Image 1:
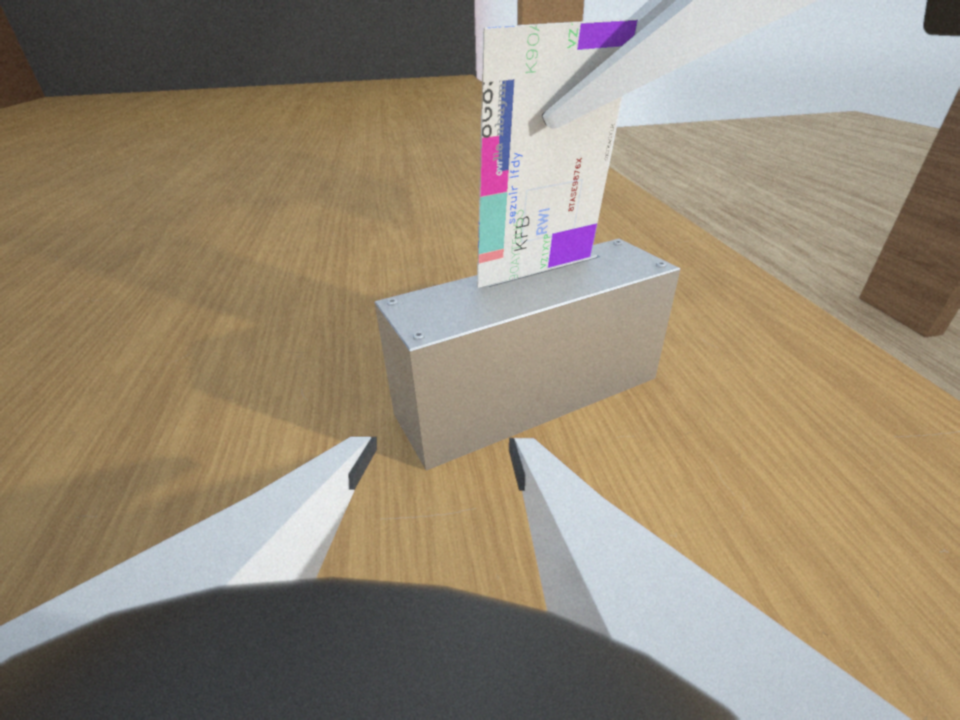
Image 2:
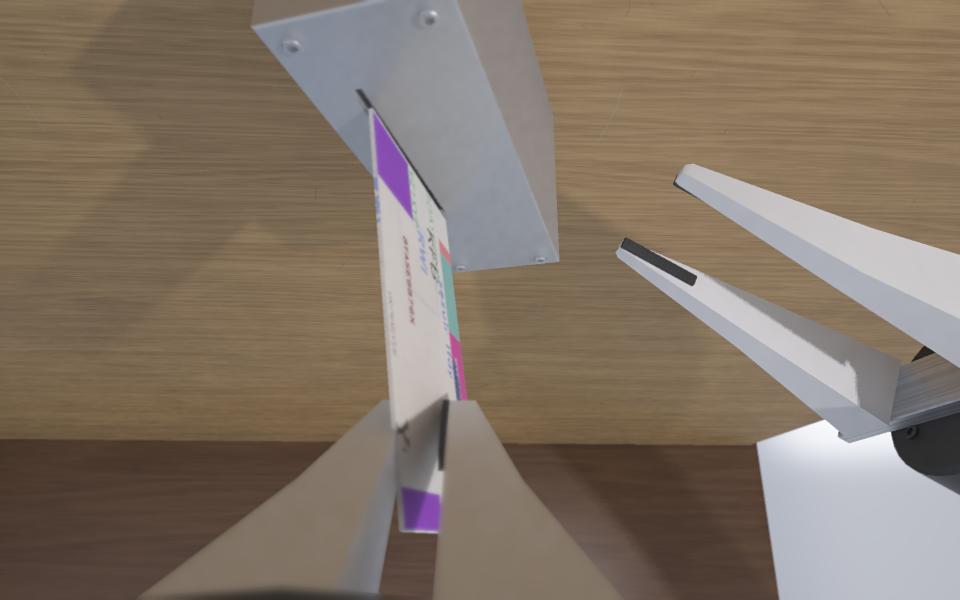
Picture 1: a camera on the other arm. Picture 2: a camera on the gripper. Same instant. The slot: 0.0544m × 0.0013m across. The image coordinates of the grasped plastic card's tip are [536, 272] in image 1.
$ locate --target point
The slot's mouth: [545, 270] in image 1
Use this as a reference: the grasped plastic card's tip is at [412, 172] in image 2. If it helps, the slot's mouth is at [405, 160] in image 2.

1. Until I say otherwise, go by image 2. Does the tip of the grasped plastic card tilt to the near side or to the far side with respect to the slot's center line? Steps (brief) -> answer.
If it were straight, the grasped plastic card would be seen about 59° from end-on
It's seen about 57° from end-on
Its back end leans 59 - 57 = 2° to the near side, so its tip points to the far side
Answer: far side
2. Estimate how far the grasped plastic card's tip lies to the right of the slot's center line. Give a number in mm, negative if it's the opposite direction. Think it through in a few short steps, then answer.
Tip at [412, 172], slot at [405, 160]
Gap along the axis ≈ 0.3 mm
Pushed straight in, it lands at [412, 171]
Its miss has a component of 8.1 px right
Scale that way ≈ 4.06 px/mm
Offset = 8.1 / 4.06 = 2.0 mm
Answer: 2.0
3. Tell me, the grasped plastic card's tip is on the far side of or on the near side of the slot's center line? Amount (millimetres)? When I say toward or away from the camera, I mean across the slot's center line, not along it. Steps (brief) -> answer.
Image 2: tip at [412, 172], slot at [405, 160]
Image 1: tip at [536, 272], slot at [545, 270]
Let g be the gap along the axis, d the offset away from image 2's camera, and s the offset to the right in image 2
s ≈ 2.0 mm
In image 2 it looks 2.7 mm out along the axis: 0.85 g + 0.53 d = 2.7
In image 1 it looks -4.0 mm across the axis (right is positive): -0.98 d + 0.22 s = -4.0
Solving: g = 0.4 mm, d = 4.5 mm
Answer: 4.5 mm to the far side
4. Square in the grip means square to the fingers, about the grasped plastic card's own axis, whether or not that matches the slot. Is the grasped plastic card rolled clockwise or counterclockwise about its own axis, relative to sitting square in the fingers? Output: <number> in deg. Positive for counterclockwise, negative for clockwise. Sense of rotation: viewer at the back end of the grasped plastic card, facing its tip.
16
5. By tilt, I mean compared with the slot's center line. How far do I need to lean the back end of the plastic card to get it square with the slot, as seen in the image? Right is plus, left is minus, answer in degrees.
-7°
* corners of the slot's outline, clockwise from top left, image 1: [490, 284], [595, 256], [597, 257], [491, 285]
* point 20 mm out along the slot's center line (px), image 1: [548, 223]
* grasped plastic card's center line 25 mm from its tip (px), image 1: [542, 215]
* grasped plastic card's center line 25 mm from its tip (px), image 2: [421, 261]
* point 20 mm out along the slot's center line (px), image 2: [401, 234]
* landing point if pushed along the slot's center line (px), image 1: [536, 272]
